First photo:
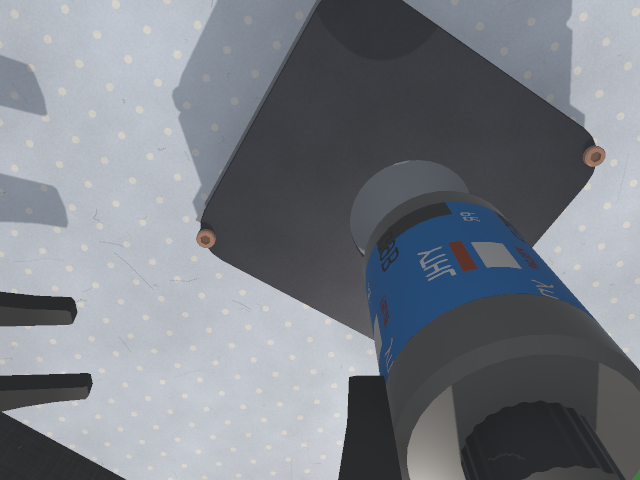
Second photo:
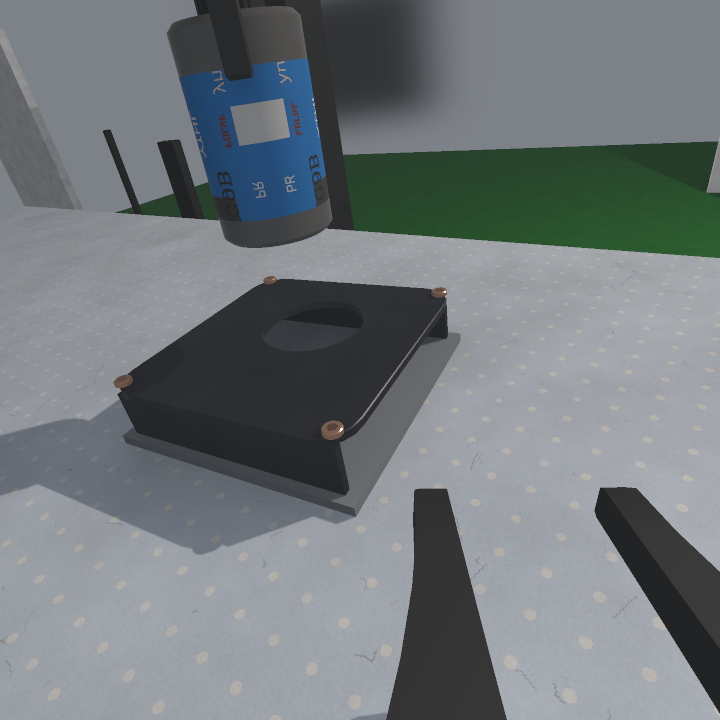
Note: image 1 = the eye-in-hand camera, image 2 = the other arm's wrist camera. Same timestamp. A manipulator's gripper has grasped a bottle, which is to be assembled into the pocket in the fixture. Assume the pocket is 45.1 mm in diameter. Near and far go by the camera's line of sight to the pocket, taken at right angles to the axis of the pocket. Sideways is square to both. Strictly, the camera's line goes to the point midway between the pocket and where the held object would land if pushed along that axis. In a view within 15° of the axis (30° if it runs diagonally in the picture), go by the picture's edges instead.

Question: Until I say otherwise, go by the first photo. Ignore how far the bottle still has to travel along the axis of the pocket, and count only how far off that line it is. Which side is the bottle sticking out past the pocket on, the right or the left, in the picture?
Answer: right

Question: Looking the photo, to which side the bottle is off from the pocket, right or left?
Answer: Right

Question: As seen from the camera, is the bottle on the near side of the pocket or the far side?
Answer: near
